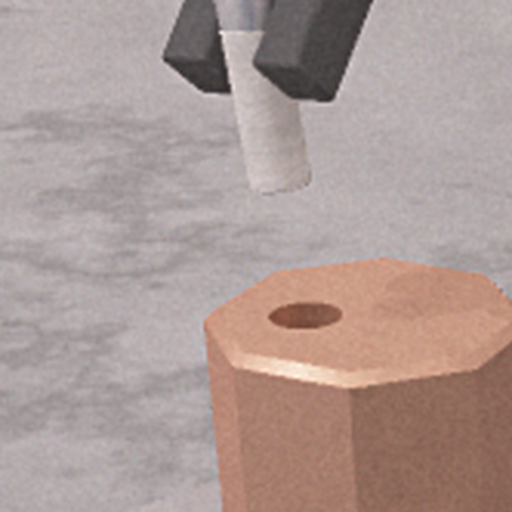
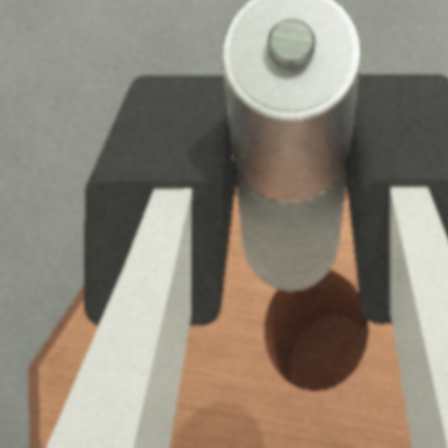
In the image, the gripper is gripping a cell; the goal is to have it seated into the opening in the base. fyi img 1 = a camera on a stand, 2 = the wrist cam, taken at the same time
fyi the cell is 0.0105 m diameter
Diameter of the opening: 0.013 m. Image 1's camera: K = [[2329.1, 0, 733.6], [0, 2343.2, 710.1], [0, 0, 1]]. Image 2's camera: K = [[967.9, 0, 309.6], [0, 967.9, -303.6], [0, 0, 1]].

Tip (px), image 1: [281, 185]
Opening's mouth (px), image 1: [305, 315]
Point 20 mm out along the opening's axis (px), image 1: [297, 205]
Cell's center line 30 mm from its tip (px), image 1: [248, 4]
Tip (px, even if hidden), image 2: [291, 236]
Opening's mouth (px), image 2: [316, 327]
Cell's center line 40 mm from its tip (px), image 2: [291, 71]
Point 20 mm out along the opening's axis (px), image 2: [296, 283]
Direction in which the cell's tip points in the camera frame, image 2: [-0.01, 0.71, 0.70]
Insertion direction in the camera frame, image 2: [0.11, 0.70, 0.71]
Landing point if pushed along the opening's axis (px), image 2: [314, 295]
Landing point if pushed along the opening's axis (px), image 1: [292, 321]
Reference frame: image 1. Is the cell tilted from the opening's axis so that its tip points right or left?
Right
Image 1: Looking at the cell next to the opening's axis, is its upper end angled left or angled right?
Left
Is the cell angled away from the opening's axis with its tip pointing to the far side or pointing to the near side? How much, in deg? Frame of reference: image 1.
Near side, 4°
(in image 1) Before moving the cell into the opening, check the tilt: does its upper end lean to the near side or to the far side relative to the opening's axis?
Far side
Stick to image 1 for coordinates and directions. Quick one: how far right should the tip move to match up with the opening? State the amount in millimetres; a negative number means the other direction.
2.3
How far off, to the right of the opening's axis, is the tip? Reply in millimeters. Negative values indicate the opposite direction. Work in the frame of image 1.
-2.3
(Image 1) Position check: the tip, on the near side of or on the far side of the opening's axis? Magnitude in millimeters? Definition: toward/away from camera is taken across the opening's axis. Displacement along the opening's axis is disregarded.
Near side, 2.5 mm
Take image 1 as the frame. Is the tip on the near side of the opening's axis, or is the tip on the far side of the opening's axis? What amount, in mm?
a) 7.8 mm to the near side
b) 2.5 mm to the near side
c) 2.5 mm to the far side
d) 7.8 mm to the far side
b
